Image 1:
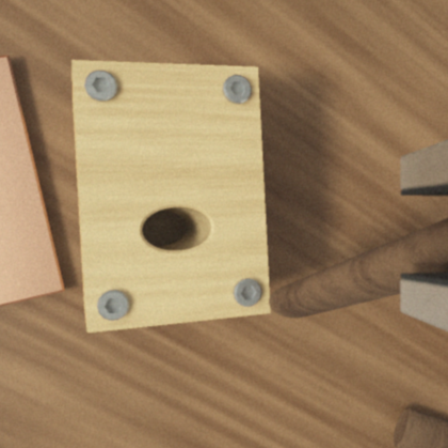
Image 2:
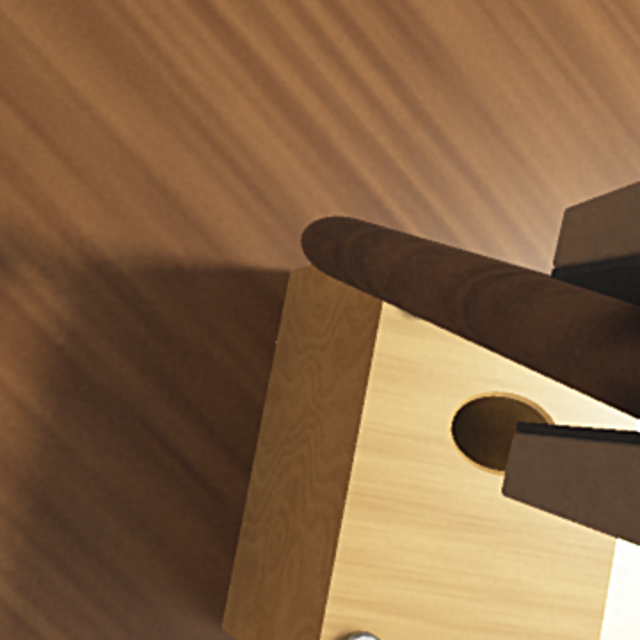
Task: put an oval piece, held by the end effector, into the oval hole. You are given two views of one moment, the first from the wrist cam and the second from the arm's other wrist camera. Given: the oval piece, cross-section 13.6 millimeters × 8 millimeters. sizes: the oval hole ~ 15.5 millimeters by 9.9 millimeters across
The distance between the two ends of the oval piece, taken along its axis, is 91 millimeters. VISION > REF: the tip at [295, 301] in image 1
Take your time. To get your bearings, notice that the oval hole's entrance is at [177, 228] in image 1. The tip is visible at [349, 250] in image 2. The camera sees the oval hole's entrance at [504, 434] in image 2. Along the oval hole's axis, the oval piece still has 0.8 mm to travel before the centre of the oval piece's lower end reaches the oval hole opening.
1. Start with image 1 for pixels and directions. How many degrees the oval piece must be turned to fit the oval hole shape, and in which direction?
3° counterclockwise

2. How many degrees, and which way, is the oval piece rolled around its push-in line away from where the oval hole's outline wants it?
3° clockwise.

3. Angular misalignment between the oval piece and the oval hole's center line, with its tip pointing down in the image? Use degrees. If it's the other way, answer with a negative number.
+12

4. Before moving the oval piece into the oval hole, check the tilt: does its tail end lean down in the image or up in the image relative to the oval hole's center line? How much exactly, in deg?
up, 12 deg

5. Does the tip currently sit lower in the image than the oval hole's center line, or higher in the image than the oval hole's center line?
lower

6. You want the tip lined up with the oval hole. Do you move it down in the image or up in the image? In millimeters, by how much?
up, 17 mm
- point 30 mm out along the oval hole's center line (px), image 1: [202, 229]
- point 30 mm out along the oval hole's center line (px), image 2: [630, 446]
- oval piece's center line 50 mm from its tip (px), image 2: [516, 312]
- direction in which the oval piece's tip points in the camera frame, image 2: [-0.33, -0.20, 0.92]
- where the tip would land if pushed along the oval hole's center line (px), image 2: [347, 250]
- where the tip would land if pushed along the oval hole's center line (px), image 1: [294, 301]

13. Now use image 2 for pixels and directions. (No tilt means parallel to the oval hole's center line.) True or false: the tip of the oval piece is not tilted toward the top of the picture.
False

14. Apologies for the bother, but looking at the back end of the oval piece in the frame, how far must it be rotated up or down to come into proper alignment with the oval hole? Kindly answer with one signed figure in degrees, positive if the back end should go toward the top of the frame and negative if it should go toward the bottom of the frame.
+11°

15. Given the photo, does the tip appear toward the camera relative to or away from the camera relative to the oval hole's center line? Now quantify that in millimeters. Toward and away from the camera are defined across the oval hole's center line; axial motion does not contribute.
toward, 21 mm

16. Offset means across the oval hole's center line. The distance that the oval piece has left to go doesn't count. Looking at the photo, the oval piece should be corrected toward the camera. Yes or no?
No
